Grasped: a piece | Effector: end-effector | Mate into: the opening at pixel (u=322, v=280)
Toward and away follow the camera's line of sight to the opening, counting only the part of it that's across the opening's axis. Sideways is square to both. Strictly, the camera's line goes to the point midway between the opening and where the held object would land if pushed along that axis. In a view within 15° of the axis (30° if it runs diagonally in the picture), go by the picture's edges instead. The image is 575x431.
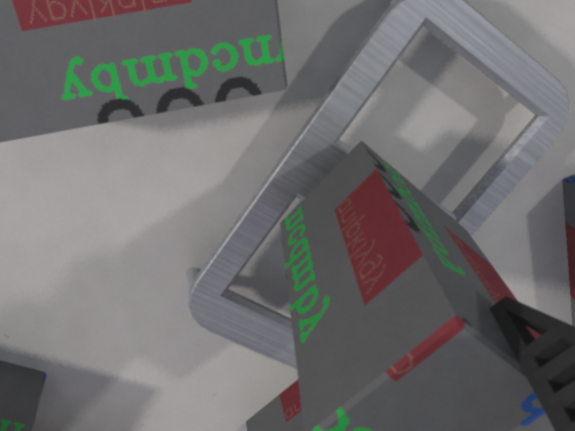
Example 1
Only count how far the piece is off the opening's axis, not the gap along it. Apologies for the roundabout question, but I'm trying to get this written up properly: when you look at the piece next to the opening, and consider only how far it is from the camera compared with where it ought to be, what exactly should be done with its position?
Move it farther from the camera
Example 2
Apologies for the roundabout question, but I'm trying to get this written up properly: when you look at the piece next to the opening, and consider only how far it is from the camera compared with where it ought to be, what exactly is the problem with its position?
It's too close to the camera
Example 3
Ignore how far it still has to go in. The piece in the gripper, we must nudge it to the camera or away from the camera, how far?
Away from the camera, 15.0 mm.
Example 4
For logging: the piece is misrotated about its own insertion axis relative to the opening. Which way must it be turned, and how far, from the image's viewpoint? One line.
counterclockwise 6 degrees
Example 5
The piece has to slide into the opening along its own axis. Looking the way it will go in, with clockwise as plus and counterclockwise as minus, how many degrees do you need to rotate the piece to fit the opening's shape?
-6°
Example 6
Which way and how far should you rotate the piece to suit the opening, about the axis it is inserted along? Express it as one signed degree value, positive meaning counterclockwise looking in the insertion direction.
+6°
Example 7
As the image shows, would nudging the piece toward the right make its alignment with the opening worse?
Yes
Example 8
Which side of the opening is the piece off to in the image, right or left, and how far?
Right, 21.8 mm
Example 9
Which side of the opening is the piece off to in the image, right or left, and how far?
Right, 21.8 mm
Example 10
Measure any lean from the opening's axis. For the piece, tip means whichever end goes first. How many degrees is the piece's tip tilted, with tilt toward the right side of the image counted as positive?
7°
